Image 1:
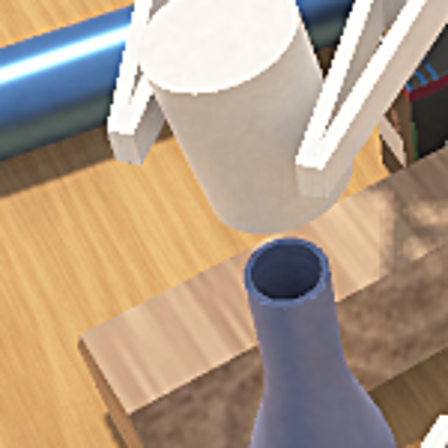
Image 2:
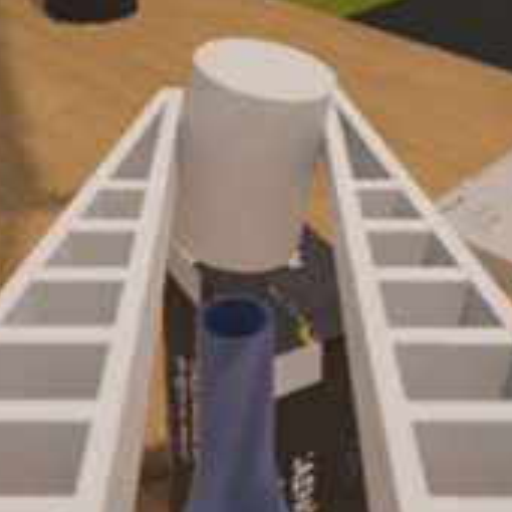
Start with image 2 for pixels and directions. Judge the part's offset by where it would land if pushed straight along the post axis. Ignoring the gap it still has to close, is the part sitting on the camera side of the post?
Yes

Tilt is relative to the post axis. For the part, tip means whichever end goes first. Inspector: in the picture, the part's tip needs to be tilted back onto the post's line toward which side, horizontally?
Right

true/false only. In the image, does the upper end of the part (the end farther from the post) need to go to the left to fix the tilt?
true
